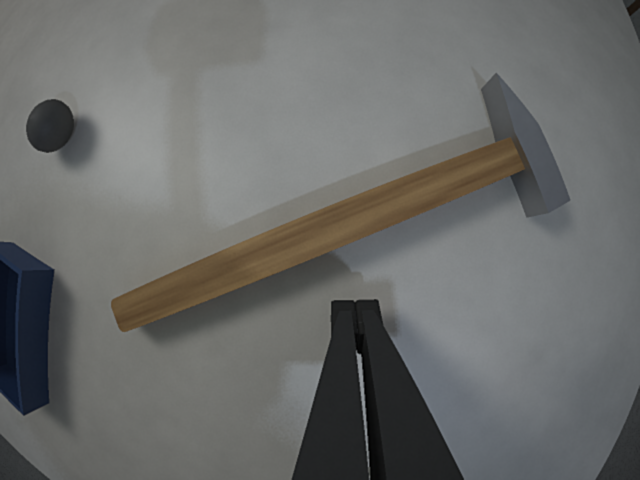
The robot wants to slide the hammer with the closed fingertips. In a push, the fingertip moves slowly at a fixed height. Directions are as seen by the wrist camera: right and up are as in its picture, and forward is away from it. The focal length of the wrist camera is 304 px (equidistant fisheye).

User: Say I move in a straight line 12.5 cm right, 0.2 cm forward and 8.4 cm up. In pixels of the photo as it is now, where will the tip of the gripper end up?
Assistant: (550, 159)

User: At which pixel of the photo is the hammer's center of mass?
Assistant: (502, 164)

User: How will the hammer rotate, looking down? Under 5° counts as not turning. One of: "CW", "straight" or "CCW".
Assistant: CCW
